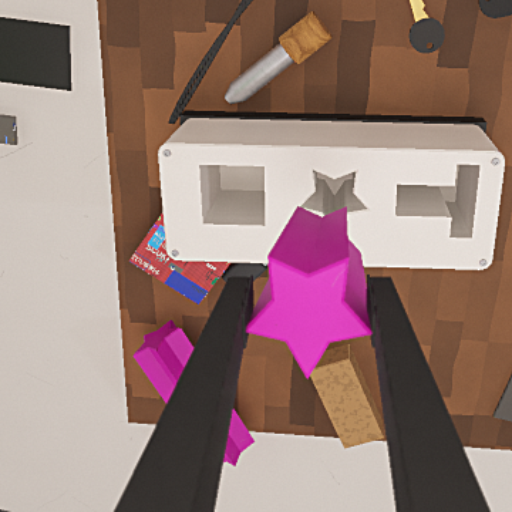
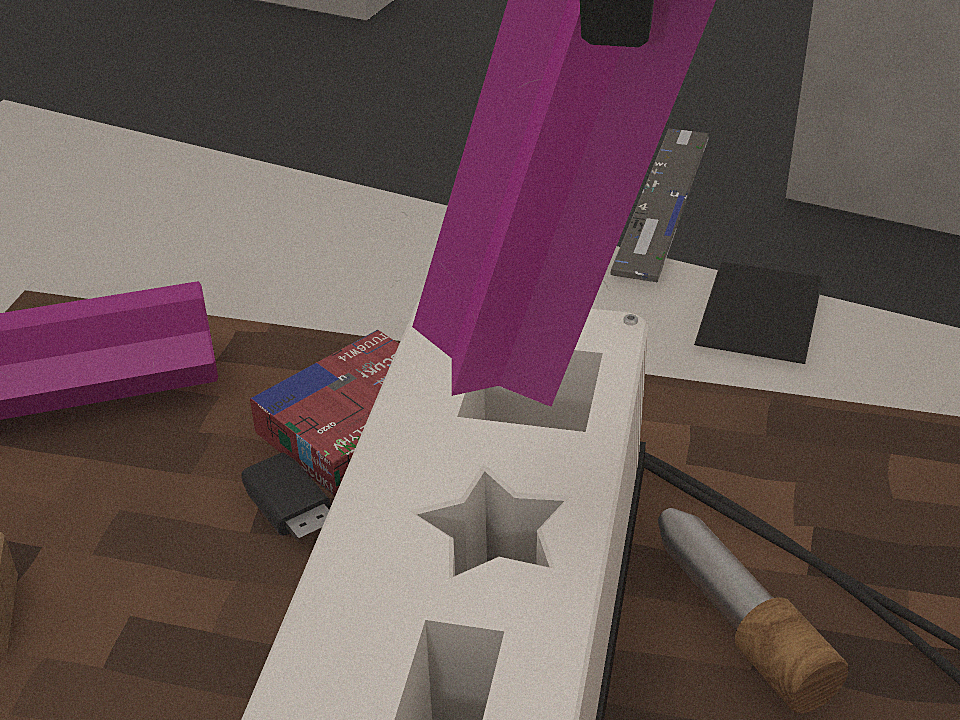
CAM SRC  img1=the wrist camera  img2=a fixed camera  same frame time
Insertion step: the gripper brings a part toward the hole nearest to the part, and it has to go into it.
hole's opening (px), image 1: [333, 198]
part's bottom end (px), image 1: [321, 239]
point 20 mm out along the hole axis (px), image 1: [333, 213]
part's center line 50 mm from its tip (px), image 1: [317, 262]
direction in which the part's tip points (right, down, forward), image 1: [0.04, -0.07, 1.00]
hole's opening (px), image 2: [493, 522]
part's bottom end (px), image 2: [492, 356]
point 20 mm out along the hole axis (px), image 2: [492, 463]
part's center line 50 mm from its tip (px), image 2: [554, 179]
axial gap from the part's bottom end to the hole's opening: 49.0 mm
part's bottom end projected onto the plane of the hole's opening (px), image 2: [495, 508]
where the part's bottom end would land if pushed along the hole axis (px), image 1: [324, 199]

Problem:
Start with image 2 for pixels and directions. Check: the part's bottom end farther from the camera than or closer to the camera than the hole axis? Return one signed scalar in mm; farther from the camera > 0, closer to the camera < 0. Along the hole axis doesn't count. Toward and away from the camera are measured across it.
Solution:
+5.0

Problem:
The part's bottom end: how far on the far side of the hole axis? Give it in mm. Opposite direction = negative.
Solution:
+5.0

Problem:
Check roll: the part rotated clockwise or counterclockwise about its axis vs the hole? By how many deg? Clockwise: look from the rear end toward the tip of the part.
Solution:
counterclockwise, 1°

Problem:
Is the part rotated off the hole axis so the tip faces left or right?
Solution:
left

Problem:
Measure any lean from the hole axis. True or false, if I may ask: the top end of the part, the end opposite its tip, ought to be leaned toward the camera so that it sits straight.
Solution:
False
